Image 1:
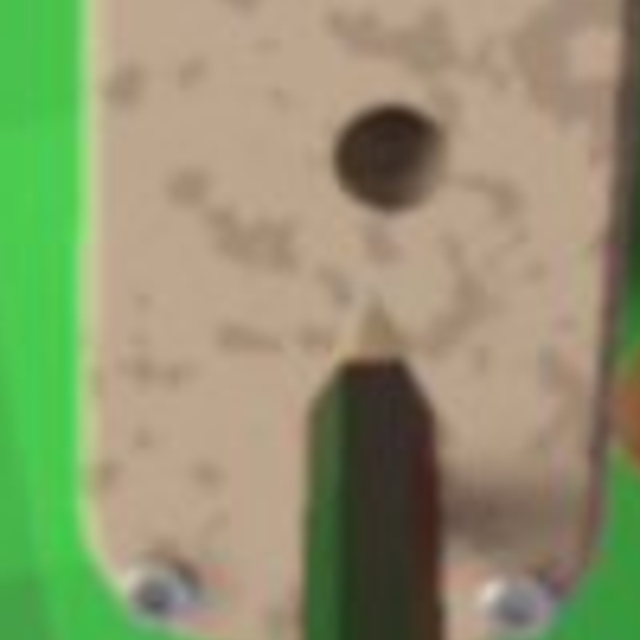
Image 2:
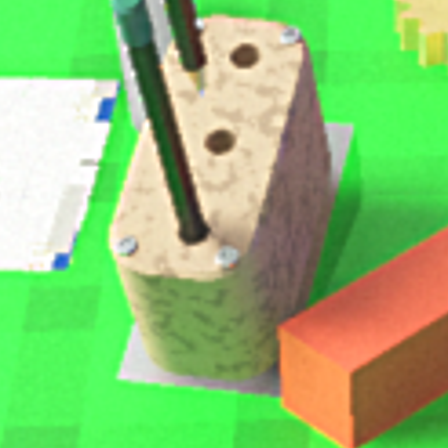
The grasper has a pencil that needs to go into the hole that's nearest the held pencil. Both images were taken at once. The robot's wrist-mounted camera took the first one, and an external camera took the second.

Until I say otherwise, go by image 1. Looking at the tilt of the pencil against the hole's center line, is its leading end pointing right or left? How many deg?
Right, 0.1°
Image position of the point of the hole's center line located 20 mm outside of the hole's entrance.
[396, 306]
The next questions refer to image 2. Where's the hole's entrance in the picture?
[220, 141]
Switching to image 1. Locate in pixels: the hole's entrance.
[392, 158]
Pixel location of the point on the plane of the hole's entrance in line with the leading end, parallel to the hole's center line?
[369, 157]
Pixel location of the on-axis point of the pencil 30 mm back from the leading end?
[372, 580]
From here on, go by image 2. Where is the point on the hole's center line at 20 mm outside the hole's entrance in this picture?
[207, 92]
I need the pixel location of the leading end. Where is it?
[202, 95]
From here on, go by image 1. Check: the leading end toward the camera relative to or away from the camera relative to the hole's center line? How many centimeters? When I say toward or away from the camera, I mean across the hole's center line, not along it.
0.0 cm
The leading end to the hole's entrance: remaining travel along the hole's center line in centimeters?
1.8 cm
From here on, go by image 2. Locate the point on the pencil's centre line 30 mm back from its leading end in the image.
[181, 17]
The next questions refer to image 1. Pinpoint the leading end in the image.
[371, 292]
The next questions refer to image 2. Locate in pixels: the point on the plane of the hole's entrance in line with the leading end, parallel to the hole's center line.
[214, 141]
